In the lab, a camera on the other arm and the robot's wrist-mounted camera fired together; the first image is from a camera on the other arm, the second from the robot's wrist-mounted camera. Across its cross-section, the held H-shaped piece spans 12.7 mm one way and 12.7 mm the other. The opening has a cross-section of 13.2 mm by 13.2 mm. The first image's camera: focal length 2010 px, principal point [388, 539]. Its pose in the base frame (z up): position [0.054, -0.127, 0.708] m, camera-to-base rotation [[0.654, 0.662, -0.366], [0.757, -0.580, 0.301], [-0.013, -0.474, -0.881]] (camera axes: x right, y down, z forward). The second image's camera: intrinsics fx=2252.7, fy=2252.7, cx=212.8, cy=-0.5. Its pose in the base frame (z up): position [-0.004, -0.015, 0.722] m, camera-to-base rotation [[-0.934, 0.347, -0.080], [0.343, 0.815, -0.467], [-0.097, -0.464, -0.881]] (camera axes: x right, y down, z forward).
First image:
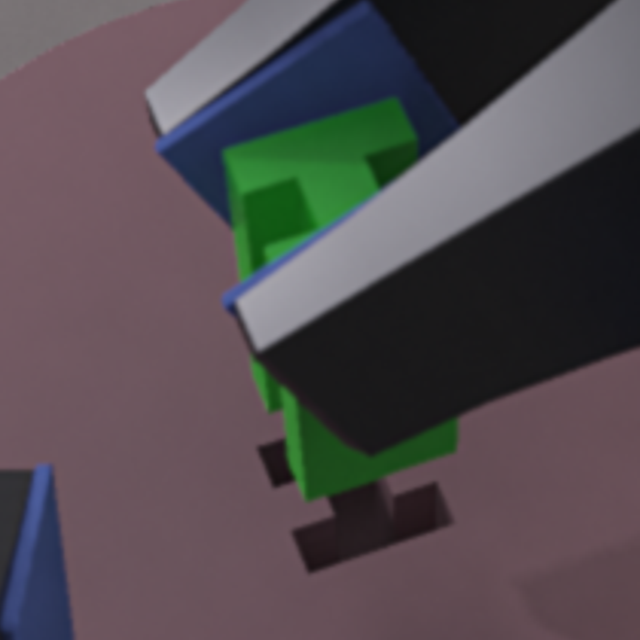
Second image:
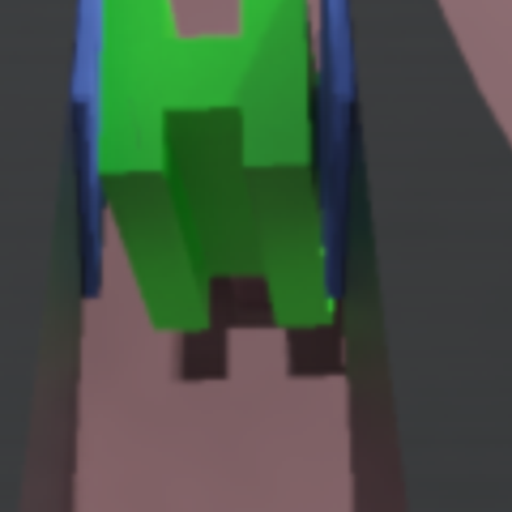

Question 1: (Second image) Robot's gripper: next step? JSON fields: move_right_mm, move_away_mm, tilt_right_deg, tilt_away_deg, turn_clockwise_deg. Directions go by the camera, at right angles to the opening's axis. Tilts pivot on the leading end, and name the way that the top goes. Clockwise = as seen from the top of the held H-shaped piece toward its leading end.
{"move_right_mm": 0.1, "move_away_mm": 0.2, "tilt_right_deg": 0, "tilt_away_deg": 0, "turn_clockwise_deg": 0}
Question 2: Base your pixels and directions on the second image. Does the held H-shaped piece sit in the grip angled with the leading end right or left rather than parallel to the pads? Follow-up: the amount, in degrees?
5.6° right
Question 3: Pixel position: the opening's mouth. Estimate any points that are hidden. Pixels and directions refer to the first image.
[355, 484]
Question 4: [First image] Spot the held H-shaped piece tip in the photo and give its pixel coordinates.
[354, 413]
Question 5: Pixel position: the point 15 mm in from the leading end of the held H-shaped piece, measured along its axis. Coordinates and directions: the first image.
[348, 305]
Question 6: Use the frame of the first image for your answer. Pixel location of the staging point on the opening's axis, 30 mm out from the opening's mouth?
[343, 277]
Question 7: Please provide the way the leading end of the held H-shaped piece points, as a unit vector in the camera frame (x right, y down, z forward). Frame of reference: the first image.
[0.01, 0.47, 0.88]
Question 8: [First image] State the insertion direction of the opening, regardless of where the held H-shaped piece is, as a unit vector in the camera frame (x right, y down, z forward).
[0.01, 0.47, 0.88]
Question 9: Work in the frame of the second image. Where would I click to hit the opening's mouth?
[255, 295]
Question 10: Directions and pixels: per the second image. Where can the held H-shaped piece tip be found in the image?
[242, 243]
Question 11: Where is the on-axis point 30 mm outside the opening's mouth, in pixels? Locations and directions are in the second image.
[218, 134]
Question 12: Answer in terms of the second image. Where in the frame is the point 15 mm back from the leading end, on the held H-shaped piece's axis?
[222, 160]
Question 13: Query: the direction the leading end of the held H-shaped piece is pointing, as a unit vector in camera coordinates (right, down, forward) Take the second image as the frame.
[0.10, 0.46, 0.88]
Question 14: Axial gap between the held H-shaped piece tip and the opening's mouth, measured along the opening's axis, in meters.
0.0114 m
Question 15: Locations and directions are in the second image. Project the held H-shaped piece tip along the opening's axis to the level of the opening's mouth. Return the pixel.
[255, 298]
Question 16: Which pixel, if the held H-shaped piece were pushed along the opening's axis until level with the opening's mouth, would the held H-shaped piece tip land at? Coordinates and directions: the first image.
[357, 484]
